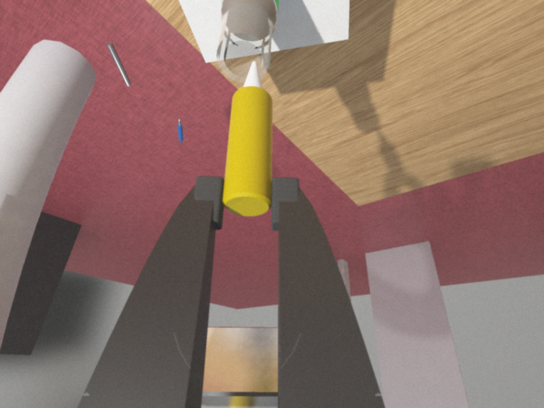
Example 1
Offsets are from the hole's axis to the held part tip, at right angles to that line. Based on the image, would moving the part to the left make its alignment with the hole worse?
No
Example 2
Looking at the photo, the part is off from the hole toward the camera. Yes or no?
Yes
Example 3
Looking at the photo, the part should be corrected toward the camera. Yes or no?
No
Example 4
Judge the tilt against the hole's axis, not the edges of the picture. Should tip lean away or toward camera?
away
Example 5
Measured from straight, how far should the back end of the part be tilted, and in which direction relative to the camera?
2°, toward the camera
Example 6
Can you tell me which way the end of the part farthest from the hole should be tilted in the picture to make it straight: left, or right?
Left
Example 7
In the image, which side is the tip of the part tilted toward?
Left
